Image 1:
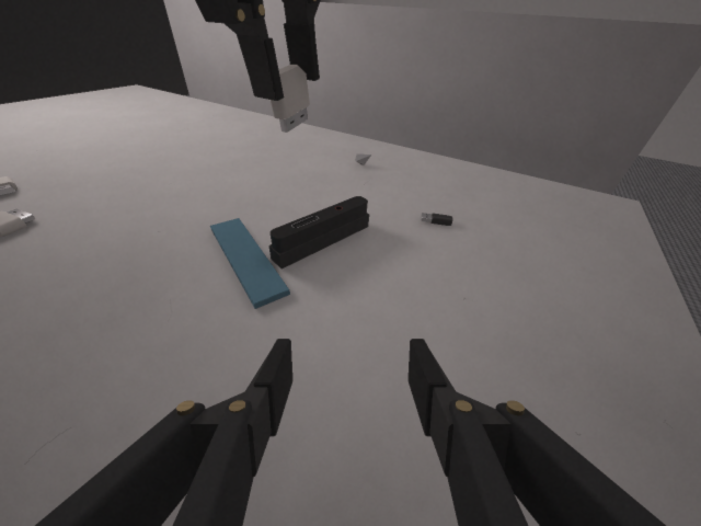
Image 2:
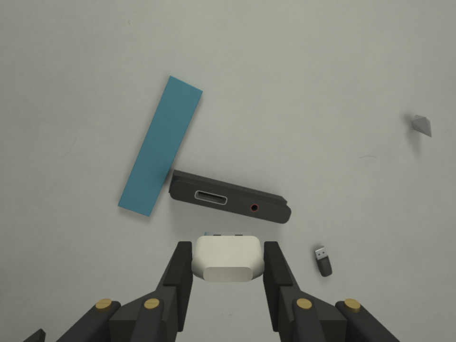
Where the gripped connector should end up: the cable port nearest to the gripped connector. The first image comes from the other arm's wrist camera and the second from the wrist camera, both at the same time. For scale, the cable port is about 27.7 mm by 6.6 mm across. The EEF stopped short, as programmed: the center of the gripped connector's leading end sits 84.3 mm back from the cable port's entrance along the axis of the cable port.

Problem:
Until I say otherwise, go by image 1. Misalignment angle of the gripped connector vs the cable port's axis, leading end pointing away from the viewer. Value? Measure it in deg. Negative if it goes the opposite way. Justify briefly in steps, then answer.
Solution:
If it were straight, the gripped connector would be seen about 74° from end-on
It's seen about 68° from end-on
Its tail end leans 74 - 68 = 6° toward the viewer, so its leading end points away from the viewer
Final answer: 6

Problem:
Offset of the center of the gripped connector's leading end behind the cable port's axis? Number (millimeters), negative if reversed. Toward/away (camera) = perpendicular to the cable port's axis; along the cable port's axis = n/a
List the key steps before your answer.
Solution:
Image 1: leading end at x=295, y=124, cable port at x=305, y=221
Image 2: leading end at x=228, y=236, cable port at x=211, y=197
Let g be the gap along the axis, d the offset away from image 1's camera, and s the offset to the right in image 1
s ≈ -3.5 mm
In image 1 it looks 73.3 mm out along the axis: 0.84 g + 0.54 d = 73.3
In image 2 it looks 2.8 mm across the axis (right is positive): 0.91 d + 0.42 s = 2.8
Solving: g = 84.2 mm, d = 4.7 mm
Final answer: 4.7

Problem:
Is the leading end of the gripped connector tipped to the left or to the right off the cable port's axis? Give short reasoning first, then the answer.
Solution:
Leading end at x=295, y=124
30 mm back along its center line: x=287, y=80
If it were straight, that would be at x=292, y=79
The difference has a component of 4.9 px to the left
At about 1.47 px/mm, that's 4.9 / 1.47 = 3.3 mm
Its tail end leans asin(3.3 / 30) = 6° that way, so its leading end points to the right
Final answer: right

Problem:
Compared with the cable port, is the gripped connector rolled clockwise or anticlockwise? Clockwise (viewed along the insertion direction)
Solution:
anticlockwise
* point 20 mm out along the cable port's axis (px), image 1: x=304, y=202
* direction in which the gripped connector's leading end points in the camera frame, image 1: [0.04, 0.66, 0.75]
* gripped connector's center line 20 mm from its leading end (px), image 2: x=228, y=254
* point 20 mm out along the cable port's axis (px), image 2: x=213, y=205
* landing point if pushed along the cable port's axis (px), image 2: x=212, y=191
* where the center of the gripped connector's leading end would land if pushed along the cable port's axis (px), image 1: x=301, y=219

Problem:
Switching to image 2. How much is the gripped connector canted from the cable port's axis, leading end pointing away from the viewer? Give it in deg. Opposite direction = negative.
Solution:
3

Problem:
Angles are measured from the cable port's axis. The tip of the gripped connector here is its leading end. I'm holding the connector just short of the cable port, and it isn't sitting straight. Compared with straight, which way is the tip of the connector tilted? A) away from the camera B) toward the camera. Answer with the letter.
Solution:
A
